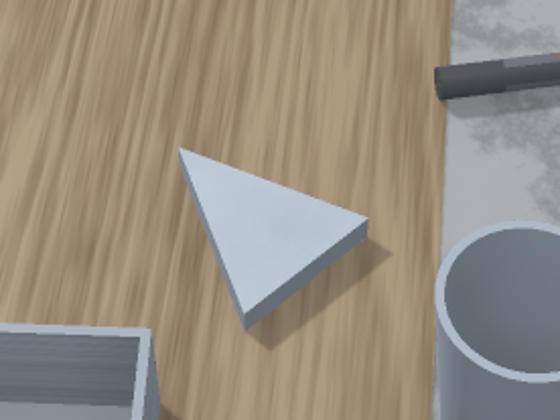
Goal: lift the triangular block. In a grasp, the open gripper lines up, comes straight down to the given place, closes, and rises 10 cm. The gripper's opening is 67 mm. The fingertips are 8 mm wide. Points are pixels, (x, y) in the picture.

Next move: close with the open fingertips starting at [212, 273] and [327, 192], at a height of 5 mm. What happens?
It's held firmly, and lifts cleanly.
